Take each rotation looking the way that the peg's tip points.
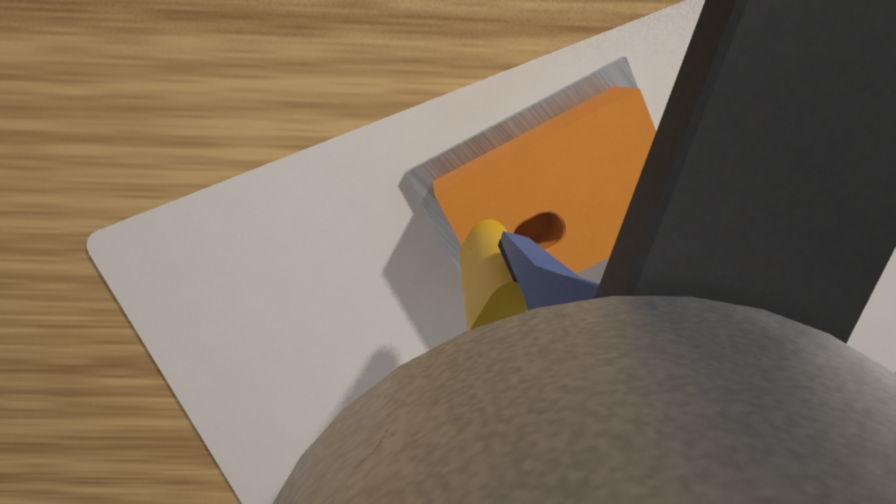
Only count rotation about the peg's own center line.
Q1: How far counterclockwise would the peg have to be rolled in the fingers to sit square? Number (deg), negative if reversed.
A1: 14.6
